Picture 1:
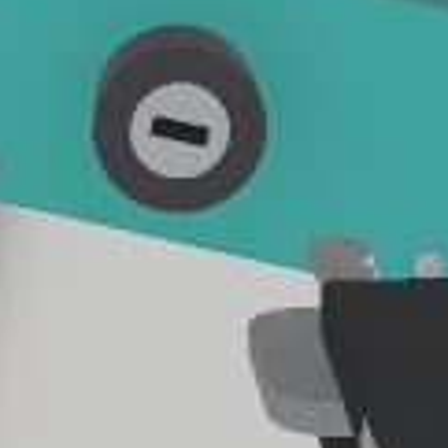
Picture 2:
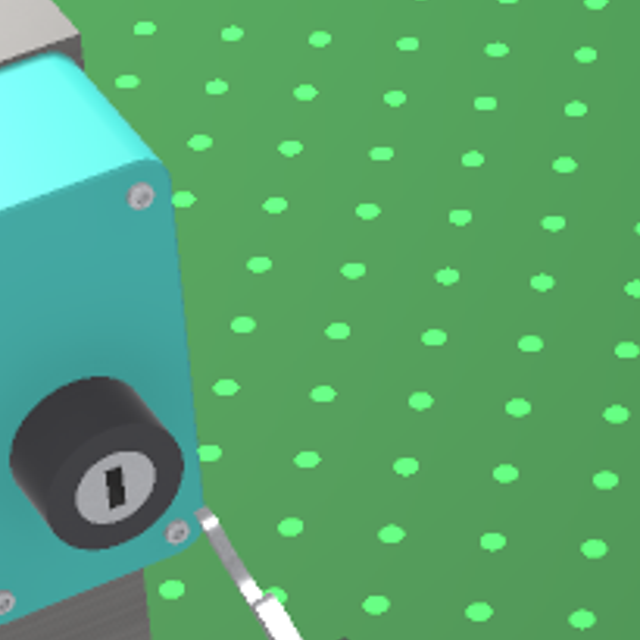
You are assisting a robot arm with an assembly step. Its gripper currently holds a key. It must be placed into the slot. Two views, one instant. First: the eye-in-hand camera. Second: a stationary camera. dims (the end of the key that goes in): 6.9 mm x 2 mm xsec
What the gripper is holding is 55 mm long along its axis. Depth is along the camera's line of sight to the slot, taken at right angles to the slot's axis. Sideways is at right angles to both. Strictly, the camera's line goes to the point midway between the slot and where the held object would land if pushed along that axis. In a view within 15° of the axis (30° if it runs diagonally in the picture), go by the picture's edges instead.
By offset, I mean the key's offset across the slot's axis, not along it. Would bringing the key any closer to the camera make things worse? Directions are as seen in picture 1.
No

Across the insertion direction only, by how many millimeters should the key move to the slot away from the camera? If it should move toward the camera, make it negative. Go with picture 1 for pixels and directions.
-8.8 mm

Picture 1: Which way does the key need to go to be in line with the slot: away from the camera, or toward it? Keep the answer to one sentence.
It needs to go toward the camera.

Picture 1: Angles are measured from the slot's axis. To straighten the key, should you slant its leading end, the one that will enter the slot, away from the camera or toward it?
toward

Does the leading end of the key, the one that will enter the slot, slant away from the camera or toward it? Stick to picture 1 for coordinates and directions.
away

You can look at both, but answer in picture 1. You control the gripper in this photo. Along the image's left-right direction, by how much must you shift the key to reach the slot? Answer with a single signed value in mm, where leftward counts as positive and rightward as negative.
+14.6 mm

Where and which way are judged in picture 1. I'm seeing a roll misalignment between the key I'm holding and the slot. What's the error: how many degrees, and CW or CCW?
15° CCW

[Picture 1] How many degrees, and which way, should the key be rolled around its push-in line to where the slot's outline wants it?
15° clockwise.
